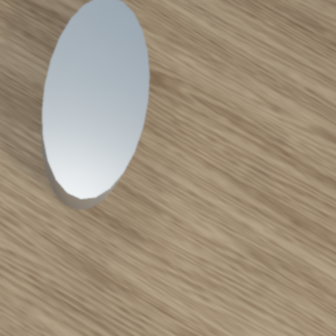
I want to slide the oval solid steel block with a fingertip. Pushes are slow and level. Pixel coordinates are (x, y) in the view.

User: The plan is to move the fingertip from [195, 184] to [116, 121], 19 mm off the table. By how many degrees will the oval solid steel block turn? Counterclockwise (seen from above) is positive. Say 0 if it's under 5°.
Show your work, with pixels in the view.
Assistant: In the view, it goes mostly left.
The center of mass is at [93, 102].
The push's line passes through the center of mass.
Pushing left, through the center of mass, slides it with almost no turn.
Answer: 0
